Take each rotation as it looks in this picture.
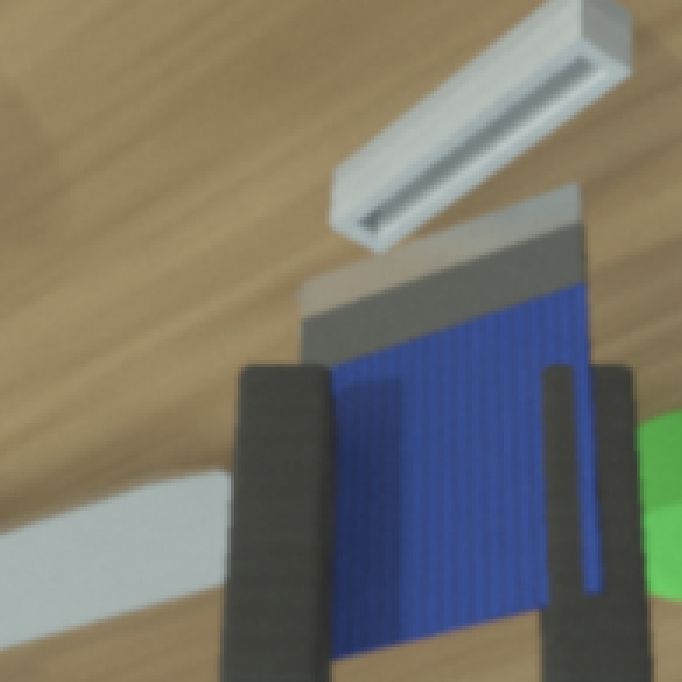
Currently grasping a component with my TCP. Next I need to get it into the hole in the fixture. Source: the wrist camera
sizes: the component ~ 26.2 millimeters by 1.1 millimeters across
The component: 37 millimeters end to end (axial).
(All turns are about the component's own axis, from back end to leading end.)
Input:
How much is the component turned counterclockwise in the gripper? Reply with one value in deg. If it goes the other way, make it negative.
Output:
30

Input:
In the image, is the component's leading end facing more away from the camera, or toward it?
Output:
away

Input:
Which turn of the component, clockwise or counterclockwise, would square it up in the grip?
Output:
clockwise
